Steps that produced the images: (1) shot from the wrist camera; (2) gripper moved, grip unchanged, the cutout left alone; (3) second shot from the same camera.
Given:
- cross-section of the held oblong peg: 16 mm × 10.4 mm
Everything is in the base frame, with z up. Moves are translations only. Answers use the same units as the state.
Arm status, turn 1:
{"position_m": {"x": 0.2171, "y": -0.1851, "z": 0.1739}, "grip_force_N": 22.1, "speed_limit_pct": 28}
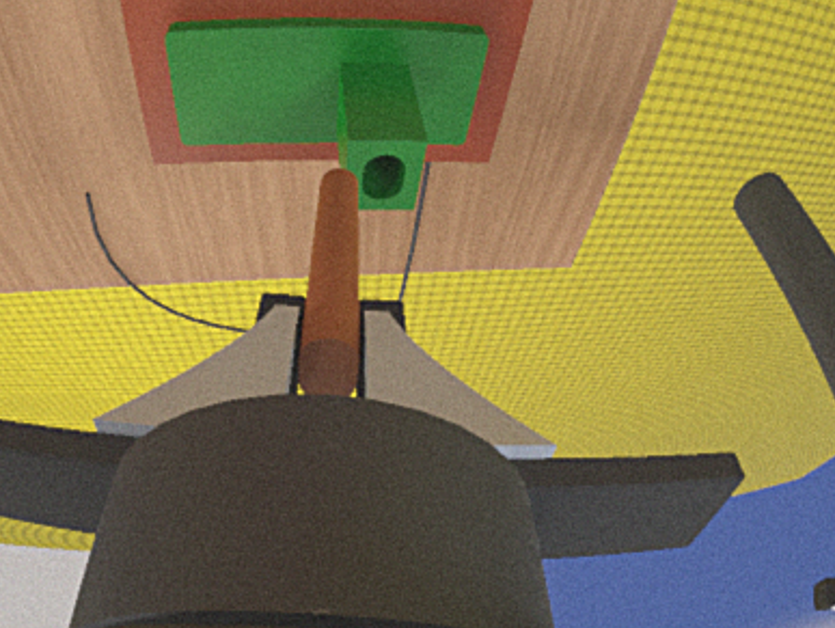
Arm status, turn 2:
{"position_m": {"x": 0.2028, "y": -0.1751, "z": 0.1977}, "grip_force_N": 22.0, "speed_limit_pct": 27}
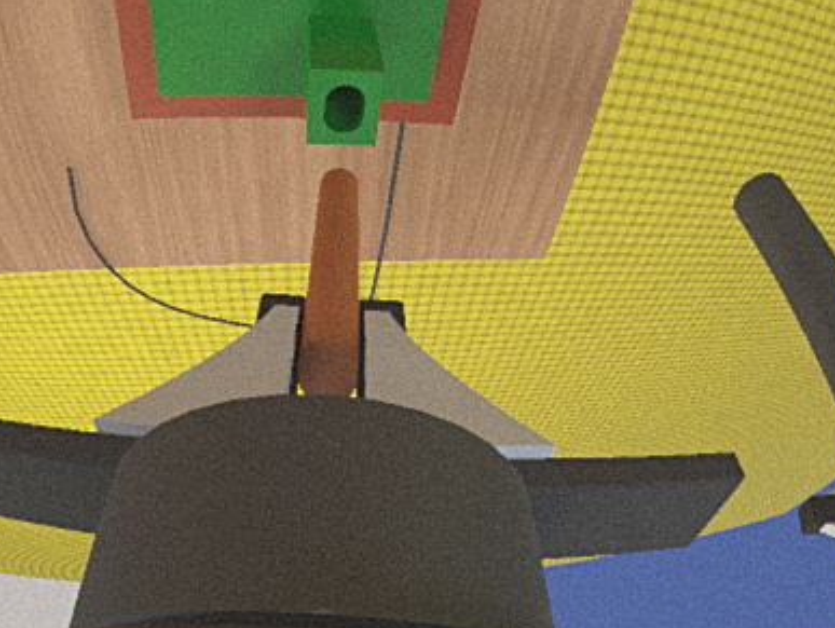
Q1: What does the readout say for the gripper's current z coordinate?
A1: 0.1977 m

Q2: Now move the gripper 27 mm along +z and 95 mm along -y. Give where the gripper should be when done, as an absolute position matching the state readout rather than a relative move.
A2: {"x": 0.2028, "y": -0.2701, "z": 0.2247}

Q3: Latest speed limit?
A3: 27%

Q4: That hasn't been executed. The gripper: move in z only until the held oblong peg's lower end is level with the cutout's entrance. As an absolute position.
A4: {"x": 0.2028, "y": -0.1751, "z": 0.1608}
